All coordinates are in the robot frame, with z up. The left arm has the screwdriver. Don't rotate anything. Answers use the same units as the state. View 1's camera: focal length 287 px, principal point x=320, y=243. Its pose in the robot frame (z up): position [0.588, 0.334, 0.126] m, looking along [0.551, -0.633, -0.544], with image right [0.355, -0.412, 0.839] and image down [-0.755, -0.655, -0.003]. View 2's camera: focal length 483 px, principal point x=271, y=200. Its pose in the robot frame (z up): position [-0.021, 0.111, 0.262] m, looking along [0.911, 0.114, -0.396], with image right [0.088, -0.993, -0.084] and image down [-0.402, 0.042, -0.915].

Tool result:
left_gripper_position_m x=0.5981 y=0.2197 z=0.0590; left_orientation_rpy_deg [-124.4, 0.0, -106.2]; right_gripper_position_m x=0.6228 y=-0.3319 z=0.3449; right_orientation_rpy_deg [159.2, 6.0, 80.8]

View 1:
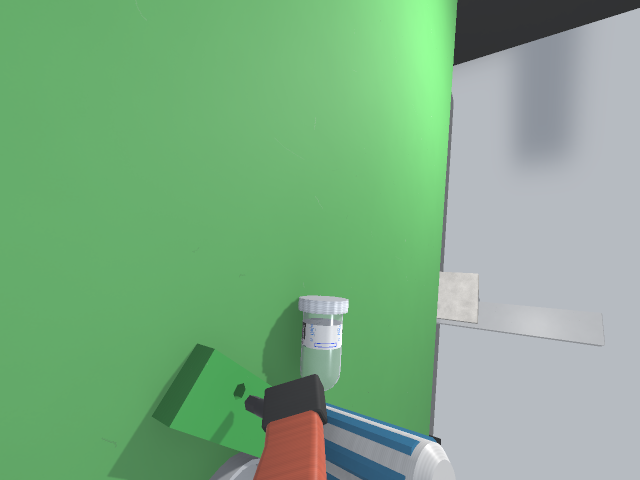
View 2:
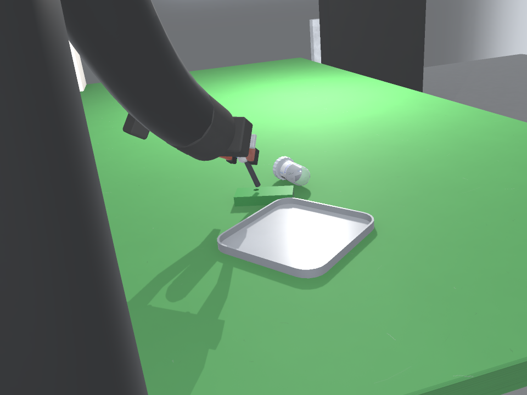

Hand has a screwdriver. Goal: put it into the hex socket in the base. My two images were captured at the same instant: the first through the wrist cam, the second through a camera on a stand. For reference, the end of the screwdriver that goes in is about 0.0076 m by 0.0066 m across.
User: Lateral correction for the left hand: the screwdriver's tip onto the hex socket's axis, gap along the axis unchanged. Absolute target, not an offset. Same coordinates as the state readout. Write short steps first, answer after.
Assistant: Now at x=0.5981 y=0.2197 z=0.0590
Move by x=0.0024 y=0.0039 z=0.0000
x: 0.5981 + 0.0024 = 0.6005
y: 0.2197 + 0.0039 = 0.2236
z: 0.0590 + 0.0000 = 0.0590
=> x=0.6005 y=0.2236 z=0.0590
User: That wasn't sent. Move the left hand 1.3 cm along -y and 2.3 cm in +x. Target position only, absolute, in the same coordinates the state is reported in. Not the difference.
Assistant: x=0.6211 y=0.2067 z=0.0590
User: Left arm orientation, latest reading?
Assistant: [-124.4, 0.0, -106.2]
